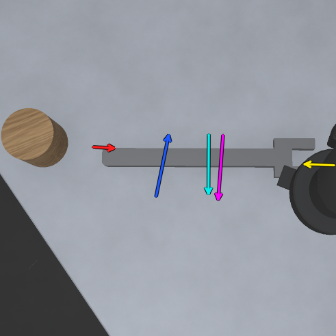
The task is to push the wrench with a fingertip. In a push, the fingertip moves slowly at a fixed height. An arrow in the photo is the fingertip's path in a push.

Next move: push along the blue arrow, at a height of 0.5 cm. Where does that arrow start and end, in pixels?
From (156, 196) to (168, 135)

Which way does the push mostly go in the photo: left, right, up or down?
up

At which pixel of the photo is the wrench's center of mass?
(218, 157)

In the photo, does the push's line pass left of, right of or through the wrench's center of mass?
Left of it

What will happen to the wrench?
It slides, and turns clockwise by about 20° (seen from above).
